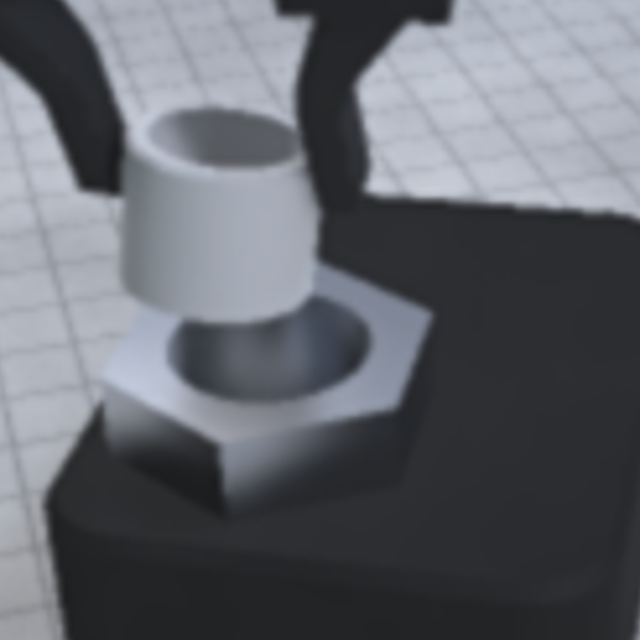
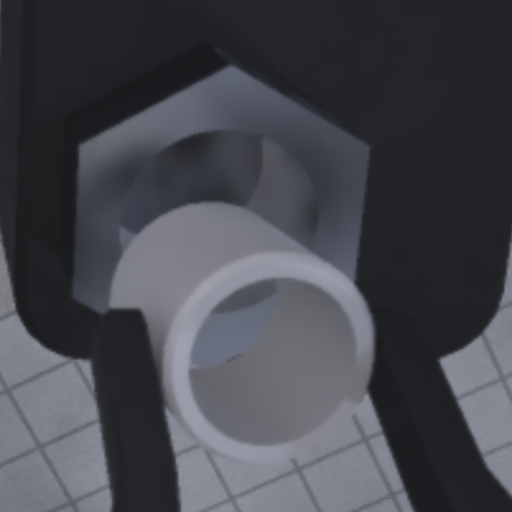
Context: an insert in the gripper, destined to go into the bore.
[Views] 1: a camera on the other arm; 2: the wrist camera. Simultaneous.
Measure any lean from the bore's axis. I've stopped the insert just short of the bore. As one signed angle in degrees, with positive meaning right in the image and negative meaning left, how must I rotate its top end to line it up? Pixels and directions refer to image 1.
-9°
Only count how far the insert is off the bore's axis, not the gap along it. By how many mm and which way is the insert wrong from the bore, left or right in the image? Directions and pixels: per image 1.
5.7 mm left
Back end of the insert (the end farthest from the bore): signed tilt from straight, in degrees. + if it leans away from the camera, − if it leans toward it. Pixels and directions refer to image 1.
4°
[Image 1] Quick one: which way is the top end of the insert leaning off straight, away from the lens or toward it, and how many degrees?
Away from the lens, 4°
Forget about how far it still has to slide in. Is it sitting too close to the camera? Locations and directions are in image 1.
Yes
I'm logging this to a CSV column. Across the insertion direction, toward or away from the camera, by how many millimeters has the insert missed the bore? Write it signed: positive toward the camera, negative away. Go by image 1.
2.3
